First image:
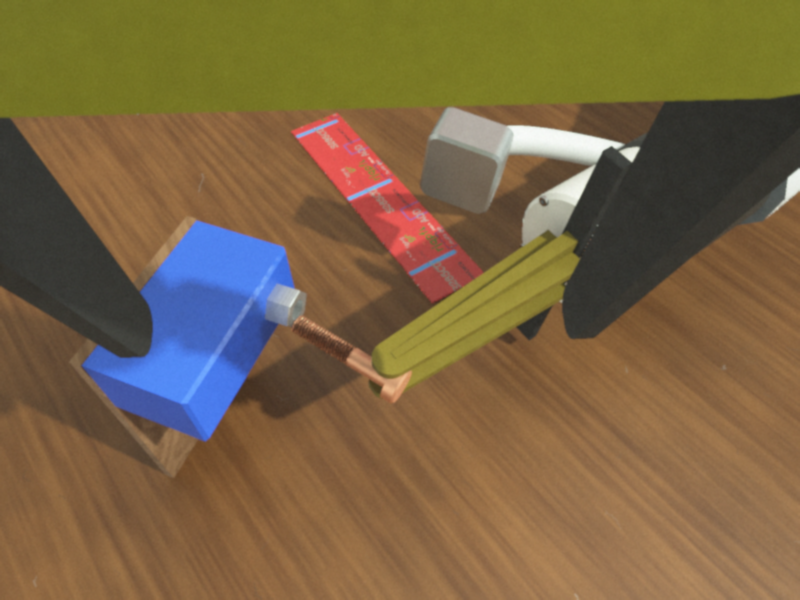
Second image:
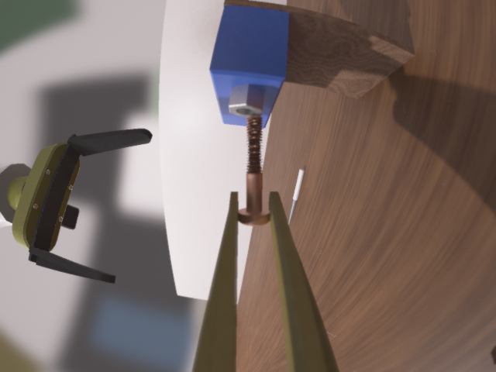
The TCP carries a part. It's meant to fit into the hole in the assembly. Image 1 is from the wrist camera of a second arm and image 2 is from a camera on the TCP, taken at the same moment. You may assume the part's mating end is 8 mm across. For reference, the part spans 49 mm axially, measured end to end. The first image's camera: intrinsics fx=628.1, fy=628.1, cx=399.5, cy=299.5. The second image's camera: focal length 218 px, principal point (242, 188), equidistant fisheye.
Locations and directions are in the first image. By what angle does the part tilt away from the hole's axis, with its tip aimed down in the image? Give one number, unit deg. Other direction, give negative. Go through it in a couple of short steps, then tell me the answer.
Tip at (297, 323)
30 mm back along its center line: (360, 361)
If it were straight, that would be at (366, 346)
The difference has a component of 16.3 px down in the image
At about 2.6 px/mm, that's 16.3 / 2.6 = 6.3 mm
Its rear end leans asin(6.3 / 30) = 12° that way, so its tip points up in the image
So: -12
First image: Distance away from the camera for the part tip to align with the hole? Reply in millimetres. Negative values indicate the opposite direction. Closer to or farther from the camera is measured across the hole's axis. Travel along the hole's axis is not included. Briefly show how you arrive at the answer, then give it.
The first image: tip at (297, 323), hole at (297, 309)
The second image: tip at (254, 117), hole at (245, 111)
Let g be the gap along the axis, d the offset away from the first image's camera, and s the offset downward in the first image
s ≈ 5.2 mm
In the first image it looks 1.6 mm out along the axis: 0.93 g + 0.37 d = 1.6
In the second image it looks 4.5 mm across the axis (right is positive): 0.86 d + 0.51 s = 4.5
Solving: g = 0.9 mm, d = 2.1 mm
So: -2.1
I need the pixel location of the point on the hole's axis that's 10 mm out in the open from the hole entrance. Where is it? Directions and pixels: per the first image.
(320, 317)
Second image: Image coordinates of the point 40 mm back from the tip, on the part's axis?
(254, 202)
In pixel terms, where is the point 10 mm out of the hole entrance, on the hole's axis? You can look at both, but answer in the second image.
(242, 133)
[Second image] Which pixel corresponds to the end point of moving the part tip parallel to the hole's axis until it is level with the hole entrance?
(254, 115)
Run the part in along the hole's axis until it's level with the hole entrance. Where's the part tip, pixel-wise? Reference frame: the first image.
(295, 322)
